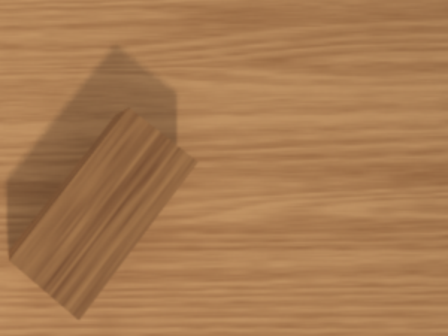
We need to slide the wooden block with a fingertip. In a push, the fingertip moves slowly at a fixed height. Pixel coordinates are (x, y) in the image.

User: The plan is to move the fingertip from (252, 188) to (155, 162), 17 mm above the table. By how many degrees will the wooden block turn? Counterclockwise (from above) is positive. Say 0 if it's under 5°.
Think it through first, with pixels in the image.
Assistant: In the image, it goes mostly left.
The center of mass is at (99, 208).
The push's line passes above the center of mass.
Pushing left, above the center of mass, turns it counterclockwise.
Answer: 23
